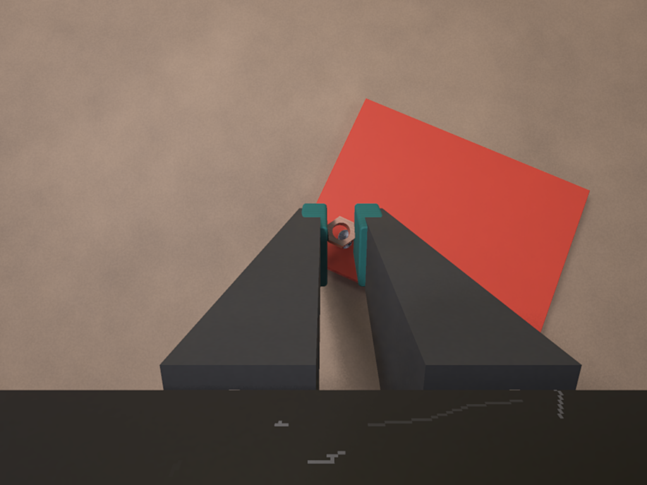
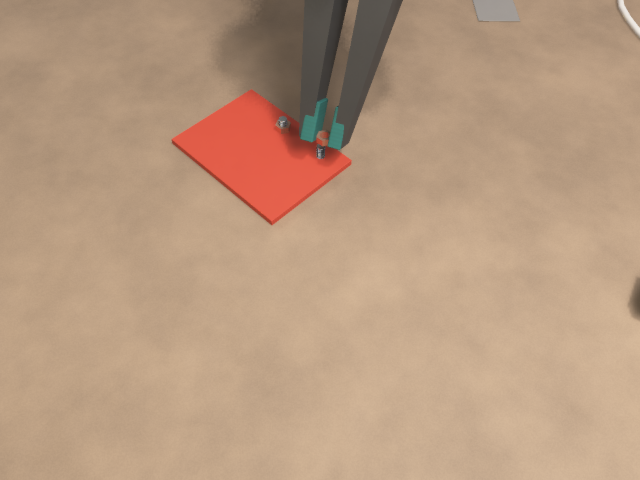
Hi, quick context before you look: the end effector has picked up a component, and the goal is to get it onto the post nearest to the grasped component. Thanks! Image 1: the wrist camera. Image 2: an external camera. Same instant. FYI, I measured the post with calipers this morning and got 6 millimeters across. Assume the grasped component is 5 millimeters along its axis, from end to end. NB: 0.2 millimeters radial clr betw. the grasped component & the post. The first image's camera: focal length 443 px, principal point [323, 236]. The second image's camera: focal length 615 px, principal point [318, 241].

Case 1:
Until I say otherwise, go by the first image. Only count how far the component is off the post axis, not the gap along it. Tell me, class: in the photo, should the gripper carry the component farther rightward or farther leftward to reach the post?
It should carry it farther rightward.
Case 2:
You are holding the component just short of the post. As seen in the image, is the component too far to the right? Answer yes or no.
No
